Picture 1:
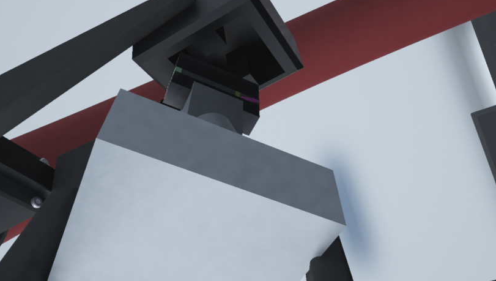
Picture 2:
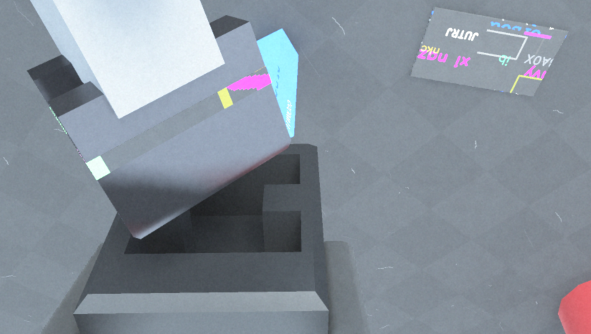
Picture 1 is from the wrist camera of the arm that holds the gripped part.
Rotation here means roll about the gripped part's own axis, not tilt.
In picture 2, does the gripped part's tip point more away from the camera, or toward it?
Away
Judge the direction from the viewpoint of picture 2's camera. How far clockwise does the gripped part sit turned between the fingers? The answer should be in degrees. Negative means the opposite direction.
26
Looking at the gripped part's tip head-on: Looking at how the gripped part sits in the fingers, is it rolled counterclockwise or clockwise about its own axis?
Counterclockwise
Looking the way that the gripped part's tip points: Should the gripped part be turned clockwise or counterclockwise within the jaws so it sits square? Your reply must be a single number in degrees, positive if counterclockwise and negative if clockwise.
26
